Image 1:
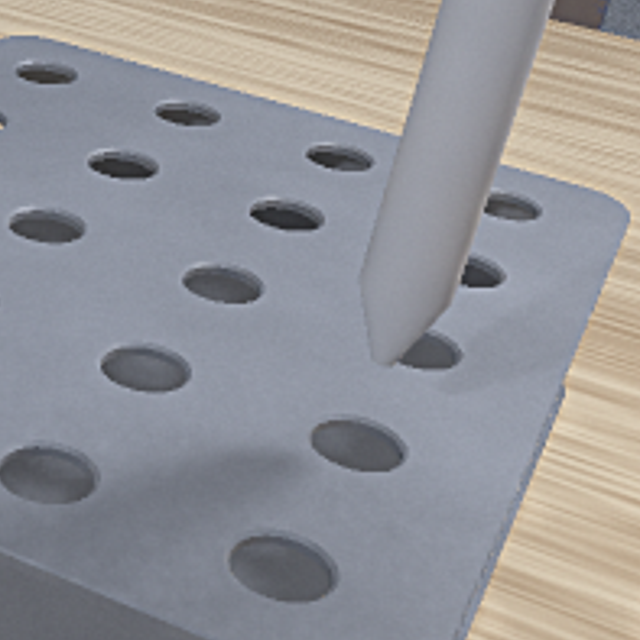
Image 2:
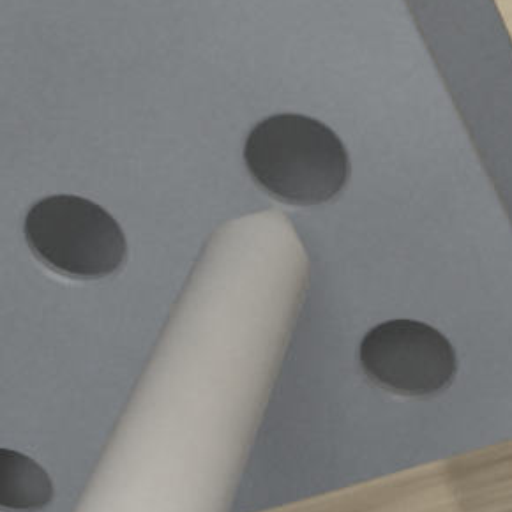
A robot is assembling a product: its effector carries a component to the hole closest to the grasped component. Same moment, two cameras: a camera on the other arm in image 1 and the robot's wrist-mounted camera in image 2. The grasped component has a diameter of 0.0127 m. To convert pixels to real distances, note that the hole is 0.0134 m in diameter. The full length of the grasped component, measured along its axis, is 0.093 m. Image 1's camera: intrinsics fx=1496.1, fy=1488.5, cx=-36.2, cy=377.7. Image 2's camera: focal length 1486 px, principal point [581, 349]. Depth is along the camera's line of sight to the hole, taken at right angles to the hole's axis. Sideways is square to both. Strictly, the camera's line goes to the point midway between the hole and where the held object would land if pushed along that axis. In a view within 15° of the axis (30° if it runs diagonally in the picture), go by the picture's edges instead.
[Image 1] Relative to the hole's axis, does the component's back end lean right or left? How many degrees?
Right, 1 deg

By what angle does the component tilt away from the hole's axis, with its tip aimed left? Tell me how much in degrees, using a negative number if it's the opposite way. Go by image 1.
1

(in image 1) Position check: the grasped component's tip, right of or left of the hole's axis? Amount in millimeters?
Right, 0.3 mm

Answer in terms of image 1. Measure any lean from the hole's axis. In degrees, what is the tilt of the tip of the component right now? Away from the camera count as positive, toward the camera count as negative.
-2°

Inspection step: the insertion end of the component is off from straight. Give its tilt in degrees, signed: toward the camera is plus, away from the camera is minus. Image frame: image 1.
2°
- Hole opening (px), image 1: [356, 442]
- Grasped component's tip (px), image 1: [382, 361]
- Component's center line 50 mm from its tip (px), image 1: [493, 12]
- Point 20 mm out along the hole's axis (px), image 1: [391, 324]
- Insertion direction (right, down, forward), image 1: [-0.09, 0.84, 0.54]
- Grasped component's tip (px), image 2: [275, 219]
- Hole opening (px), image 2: [294, 163]
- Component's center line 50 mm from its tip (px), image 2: [168, 475]
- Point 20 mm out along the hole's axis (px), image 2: [263, 245]
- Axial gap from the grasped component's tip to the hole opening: 14.1 mm
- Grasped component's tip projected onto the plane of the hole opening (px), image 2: [296, 163]
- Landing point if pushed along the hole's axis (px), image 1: [358, 443]

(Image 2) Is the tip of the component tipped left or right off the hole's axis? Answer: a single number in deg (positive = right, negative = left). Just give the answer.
1
